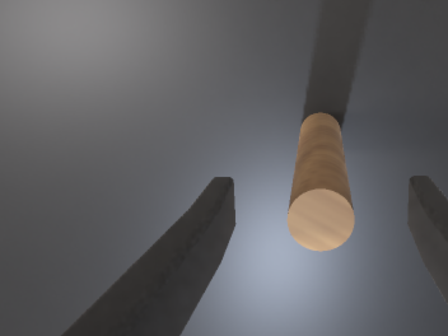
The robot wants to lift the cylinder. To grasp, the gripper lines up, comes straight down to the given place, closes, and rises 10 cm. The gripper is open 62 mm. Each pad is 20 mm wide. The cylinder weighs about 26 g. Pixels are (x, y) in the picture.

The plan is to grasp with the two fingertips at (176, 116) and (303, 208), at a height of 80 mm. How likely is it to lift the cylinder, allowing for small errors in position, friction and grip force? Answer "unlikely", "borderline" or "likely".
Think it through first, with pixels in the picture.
Way in: a finger hits the cylinder at (315, 221).
Answer: unlikely
